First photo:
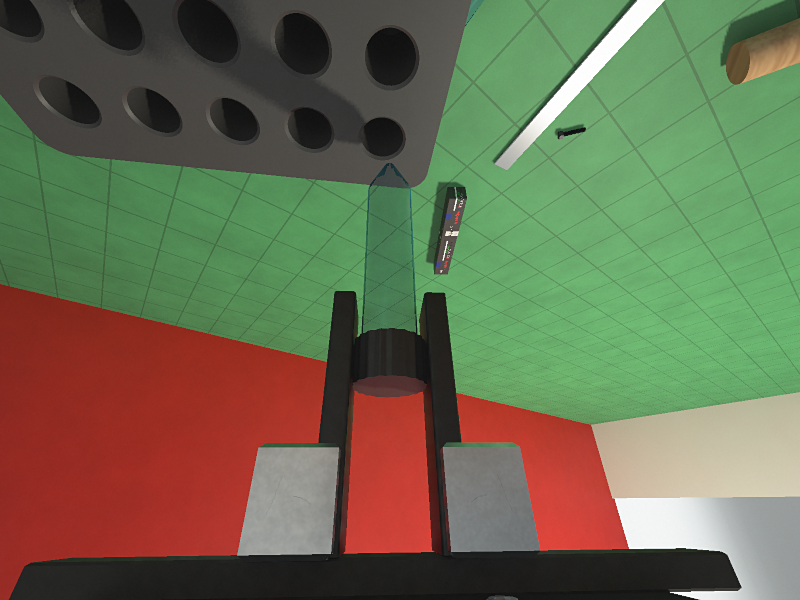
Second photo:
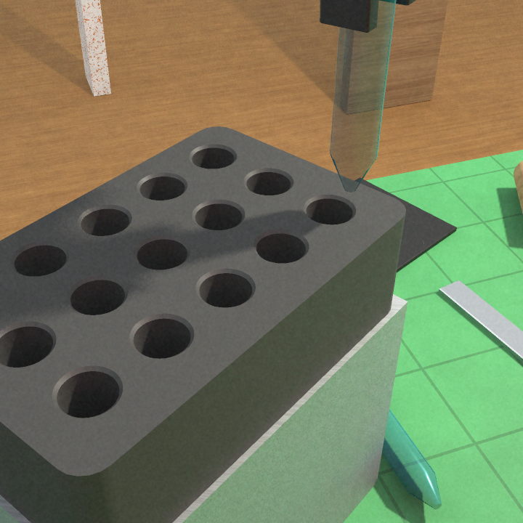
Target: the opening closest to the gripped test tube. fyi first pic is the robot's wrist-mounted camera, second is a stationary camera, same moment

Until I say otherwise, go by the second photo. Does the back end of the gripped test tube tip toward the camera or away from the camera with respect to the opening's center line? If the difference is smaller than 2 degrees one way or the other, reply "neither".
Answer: neither
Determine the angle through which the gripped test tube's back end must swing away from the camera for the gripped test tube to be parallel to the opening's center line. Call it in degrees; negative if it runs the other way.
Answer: 0.0
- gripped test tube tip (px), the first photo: (389, 167)
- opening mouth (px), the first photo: (382, 139)
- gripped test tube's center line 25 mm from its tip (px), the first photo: (389, 213)
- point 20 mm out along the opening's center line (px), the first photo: (381, 173)
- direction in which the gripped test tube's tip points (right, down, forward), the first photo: [-0.01, -0.86, 0.50]
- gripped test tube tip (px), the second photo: (350, 189)
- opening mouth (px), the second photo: (329, 209)
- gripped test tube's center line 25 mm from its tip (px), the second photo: (356, 124)
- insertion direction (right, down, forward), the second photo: [-0.01, 0.78, 0.63]
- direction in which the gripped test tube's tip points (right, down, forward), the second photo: [-0.01, 0.78, 0.63]
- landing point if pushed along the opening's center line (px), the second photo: (347, 210)
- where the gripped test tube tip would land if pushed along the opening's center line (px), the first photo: (389, 152)
